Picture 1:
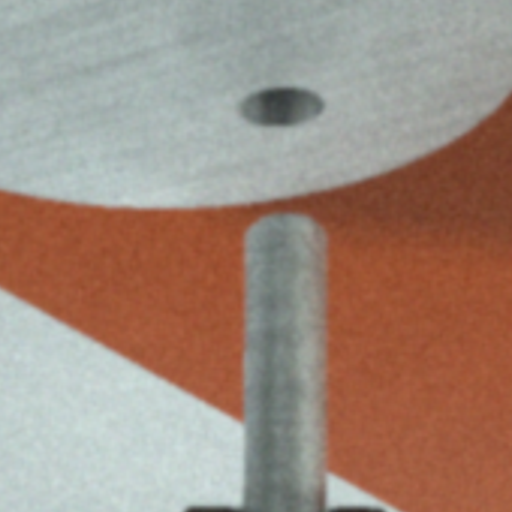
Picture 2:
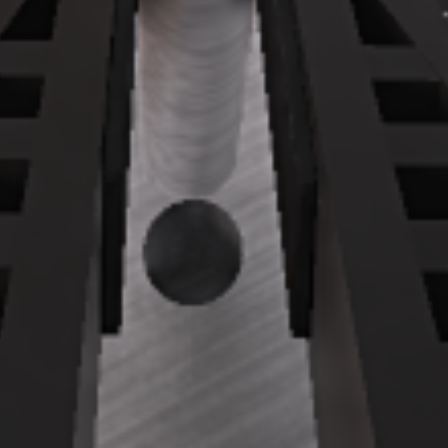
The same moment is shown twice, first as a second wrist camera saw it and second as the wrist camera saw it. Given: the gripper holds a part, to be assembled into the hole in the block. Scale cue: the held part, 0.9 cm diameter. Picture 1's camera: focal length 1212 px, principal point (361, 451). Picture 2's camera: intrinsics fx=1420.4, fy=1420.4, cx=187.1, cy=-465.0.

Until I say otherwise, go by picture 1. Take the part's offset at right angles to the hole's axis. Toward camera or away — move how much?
4.4 mm toward the camera.
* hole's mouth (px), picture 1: (280, 107)
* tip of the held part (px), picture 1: (286, 224)
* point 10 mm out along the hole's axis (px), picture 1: (288, 195)
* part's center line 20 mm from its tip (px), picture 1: (285, 400)
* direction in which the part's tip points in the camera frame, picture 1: [-0.01, -0.98, 0.17]
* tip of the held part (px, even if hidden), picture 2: (188, 154)
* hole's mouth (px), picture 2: (192, 251)
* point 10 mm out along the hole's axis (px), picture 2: (186, 211)
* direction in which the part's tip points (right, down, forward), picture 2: [-0.02, 0.71, 0.71]
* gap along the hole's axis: 11.6 mm
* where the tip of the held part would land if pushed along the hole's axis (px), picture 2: (195, 202)
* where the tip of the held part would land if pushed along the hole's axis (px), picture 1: (278, 125)
